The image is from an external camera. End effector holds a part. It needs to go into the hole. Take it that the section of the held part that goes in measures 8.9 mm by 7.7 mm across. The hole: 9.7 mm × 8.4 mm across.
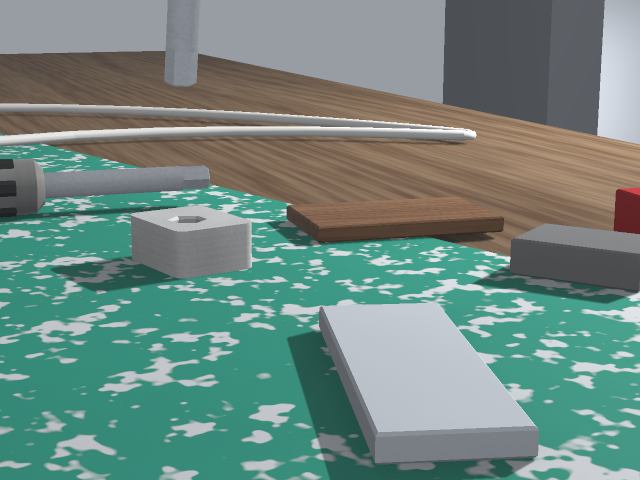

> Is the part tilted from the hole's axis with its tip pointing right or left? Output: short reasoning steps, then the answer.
Tip at (180, 83)
10 mm back along its center line: (182, 47)
If it were straight, that would be at (179, 47)
The difference has a component of 2.5 px right
At about 3.68 px/mm, that's 2.5 / 3.68 = 0.7 mm
Its rear end leans asin(0.7 / 10) = 4° that way, so its tip points left
Final answer: Left

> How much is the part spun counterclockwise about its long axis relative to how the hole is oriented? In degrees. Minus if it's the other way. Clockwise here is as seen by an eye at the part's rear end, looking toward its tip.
6

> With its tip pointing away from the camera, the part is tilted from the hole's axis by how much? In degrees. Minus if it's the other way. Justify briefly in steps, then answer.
If it were straight, the part would be seen about 85° from end-on
It's seen about 76° from end-on
Its rear end leans 85 - 76 = 9° towards the camera, so its tip points away from the camera
Final answer: 9

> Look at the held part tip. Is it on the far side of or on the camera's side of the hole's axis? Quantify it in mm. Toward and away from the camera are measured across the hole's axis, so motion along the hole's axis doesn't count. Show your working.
Tip at (180, 83), hole at (187, 219)
Gap along the axis ≈ 39.4 mm
Pushed straight in, it lands at (183, 223)
Its miss has a component of 3.9 px towards the camera
Scale that way ≈ 0.7 px/mm
Offset = 3.9 / 0.7 = 5.6 mm
Final answer: 5.6 mm to the camera's side
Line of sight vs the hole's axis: 78 degrees
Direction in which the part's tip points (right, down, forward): [-0.09, 0.93, 0.35]
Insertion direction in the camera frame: [0.00, 0.98, 0.22]
